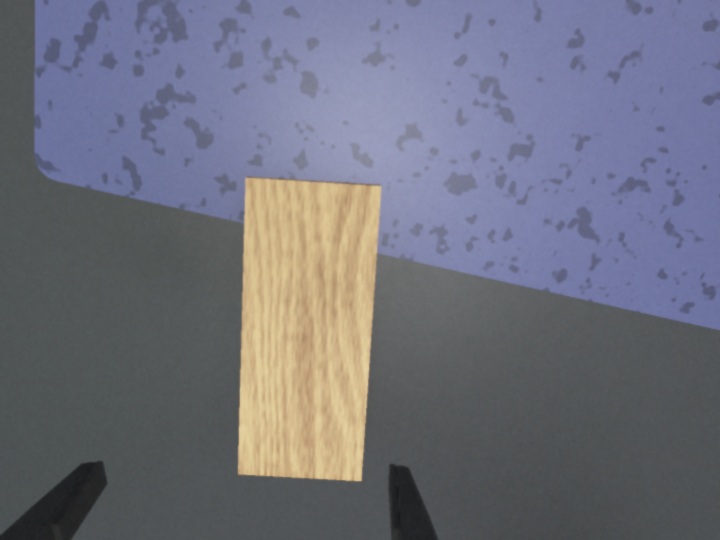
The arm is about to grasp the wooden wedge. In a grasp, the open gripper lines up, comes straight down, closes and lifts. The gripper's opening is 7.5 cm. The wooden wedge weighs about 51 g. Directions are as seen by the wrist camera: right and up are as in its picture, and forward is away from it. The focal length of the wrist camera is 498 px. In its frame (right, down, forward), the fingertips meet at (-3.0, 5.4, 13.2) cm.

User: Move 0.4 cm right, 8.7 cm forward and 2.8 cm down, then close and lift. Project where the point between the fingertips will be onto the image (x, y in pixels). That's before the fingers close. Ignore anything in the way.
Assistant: (300, 456)

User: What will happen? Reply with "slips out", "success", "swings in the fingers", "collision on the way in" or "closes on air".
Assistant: slips out

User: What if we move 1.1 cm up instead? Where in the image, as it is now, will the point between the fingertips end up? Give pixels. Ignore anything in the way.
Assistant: (248, 432)

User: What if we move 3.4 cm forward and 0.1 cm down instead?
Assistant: (271, 434)

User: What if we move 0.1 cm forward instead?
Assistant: (247, 471)
